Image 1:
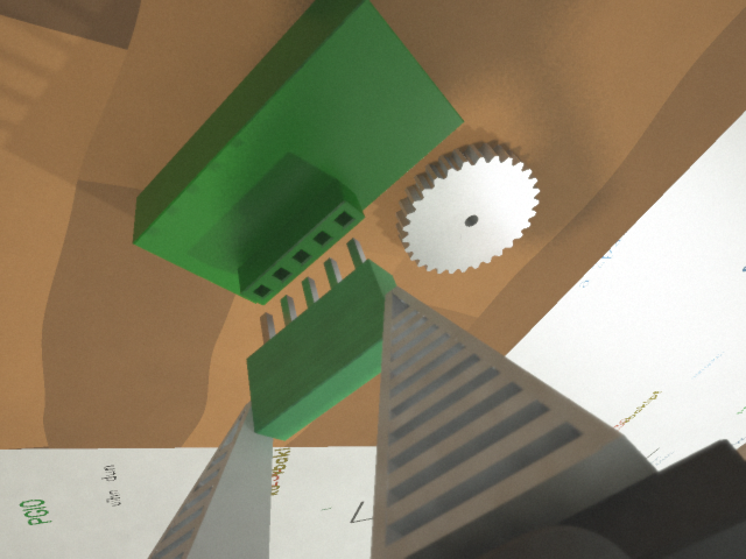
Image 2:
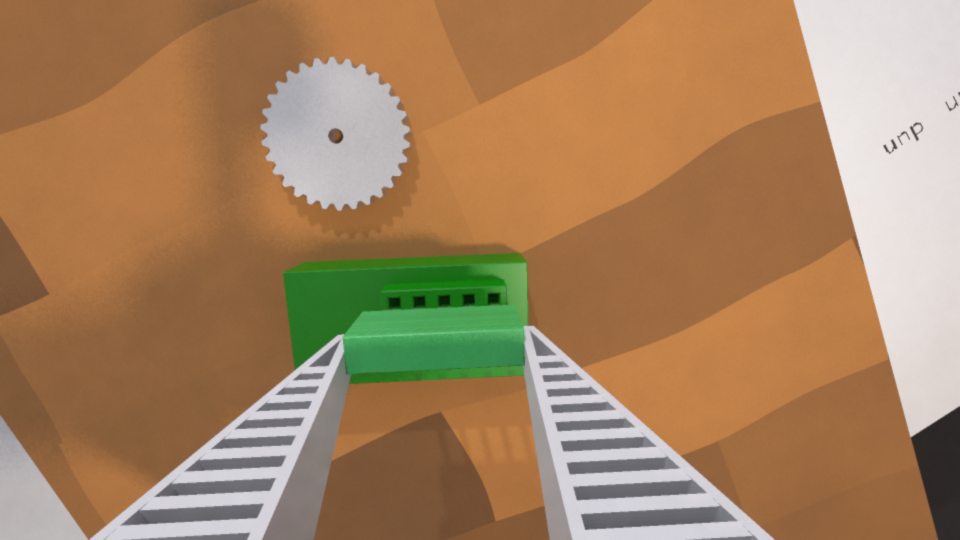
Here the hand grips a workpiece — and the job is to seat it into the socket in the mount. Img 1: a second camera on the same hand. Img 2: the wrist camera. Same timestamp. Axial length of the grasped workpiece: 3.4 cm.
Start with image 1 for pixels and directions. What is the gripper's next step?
It's lined up and straight, so slide it straight in.
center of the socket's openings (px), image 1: (301, 257)
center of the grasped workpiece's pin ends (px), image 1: (307, 280)
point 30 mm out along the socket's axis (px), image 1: (323, 343)
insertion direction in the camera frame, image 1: [-0.27, -0.69, 0.67]
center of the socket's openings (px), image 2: (444, 301)
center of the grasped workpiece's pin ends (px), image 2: (441, 310)
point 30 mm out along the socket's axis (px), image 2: (438, 331)
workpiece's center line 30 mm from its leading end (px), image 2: (435, 346)
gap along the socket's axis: 9.6 mm
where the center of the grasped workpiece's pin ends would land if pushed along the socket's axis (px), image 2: (443, 302)
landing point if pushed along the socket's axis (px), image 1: (301, 256)
